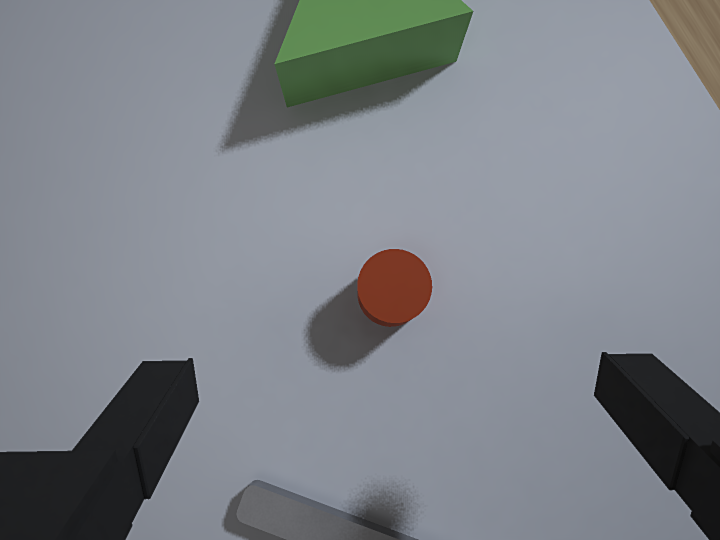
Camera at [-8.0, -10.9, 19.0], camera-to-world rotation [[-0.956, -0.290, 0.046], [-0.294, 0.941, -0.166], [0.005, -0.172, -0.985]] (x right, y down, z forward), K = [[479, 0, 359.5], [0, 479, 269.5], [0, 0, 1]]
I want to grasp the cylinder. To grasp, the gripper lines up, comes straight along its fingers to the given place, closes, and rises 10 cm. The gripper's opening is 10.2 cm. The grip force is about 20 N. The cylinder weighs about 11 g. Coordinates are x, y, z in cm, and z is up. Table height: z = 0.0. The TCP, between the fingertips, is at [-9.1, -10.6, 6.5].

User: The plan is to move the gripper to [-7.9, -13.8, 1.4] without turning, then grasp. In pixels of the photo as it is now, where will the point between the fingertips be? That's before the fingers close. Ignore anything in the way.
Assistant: [380, 275]

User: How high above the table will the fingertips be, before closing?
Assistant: 1.4 cm

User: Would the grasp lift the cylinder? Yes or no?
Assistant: Yes
